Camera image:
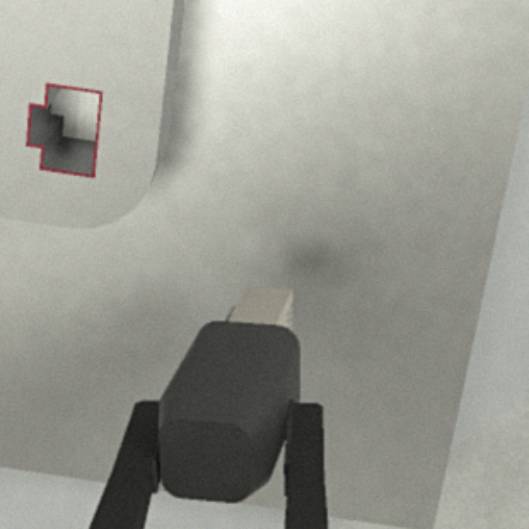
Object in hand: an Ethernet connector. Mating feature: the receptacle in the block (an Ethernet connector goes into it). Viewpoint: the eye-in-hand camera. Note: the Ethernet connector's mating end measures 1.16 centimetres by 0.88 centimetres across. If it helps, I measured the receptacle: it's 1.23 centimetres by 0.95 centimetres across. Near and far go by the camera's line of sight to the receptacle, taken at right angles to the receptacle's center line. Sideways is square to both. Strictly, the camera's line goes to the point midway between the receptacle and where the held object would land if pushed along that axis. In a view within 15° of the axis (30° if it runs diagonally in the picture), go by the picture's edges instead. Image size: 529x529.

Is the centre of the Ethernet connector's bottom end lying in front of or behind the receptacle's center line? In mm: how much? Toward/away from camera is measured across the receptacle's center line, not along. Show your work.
Tip at (270,323), receptacle at (70,131)
Gap along the axis ≈ 7.4 mm
Pushed straight in, it lands at (273,303)
Its miss has a component of 92.6 px away from the viewer
Scale that way ≈ 6.32 px/mm
Offset = 92.6 / 6.32 = 14.7 mm
Final answer: Behind, 14.7 mm

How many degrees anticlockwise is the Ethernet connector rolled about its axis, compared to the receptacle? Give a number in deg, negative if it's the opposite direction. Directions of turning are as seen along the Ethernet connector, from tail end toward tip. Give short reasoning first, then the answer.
Across its tip, its midline runs from (240,321) to (300,326)
Matched to the receptacle, that would run from (240,317) to (299,330)
So it's rolled about 8° anticlockwise
Final answer: 8

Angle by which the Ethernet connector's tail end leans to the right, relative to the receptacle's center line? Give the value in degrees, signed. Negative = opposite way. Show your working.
Tip at (270,323)
30 mm back along its center line: (225,418)
If it were straight, that would be at (254,423)
The difference has a component of 28.3 px to the left
At about 7.86 px/mm, that's 28.3 / 7.86 = 3.6 mm
Its tail end leans asin(3.6 / 30) = 7° that way, so its tip points to the right
Final answer: -7
